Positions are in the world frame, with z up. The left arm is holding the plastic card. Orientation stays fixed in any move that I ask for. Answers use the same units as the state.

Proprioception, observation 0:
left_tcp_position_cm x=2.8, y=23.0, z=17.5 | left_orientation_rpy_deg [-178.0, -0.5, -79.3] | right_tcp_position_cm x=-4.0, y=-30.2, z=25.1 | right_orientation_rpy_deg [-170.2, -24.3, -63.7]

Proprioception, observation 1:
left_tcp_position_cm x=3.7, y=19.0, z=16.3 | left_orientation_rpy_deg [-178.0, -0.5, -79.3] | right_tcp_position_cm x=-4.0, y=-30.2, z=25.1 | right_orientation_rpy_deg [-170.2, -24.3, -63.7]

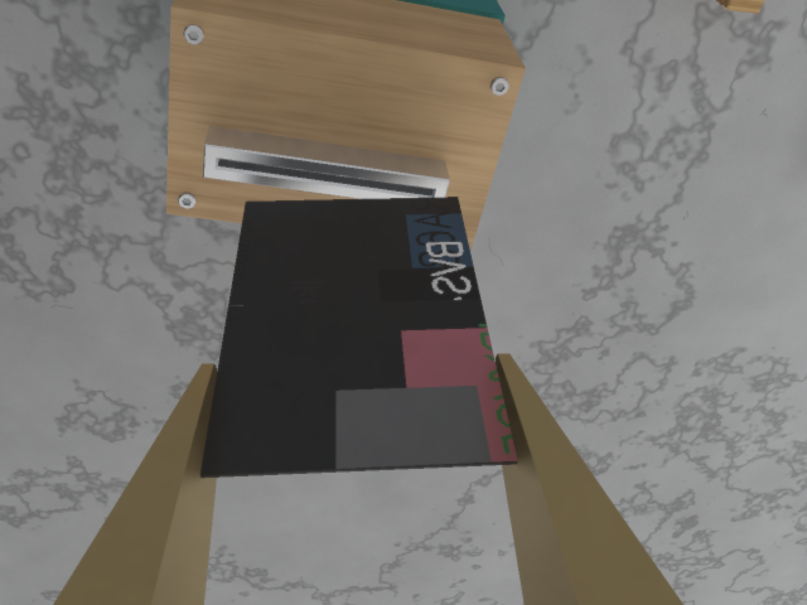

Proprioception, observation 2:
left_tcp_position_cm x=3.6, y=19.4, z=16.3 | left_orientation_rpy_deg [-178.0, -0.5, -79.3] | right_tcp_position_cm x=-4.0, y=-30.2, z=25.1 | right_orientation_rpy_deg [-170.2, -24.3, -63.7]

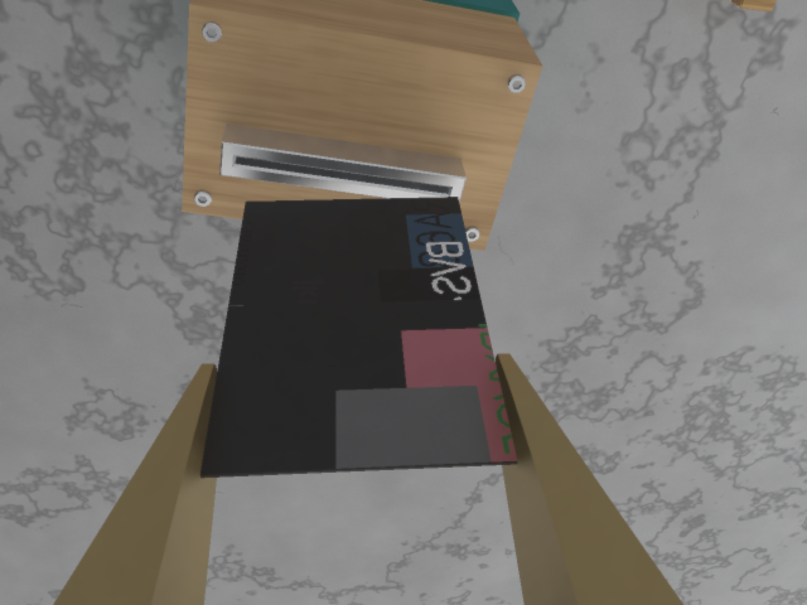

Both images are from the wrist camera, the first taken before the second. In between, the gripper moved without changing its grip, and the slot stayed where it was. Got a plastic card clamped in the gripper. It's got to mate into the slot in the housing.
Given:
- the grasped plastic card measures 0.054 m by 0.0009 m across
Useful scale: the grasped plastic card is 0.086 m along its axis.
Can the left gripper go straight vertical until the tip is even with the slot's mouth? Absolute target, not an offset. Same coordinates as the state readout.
x=3.6, y=19.4, z=15.9
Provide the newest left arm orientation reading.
[-178.0, -0.5, -79.3]
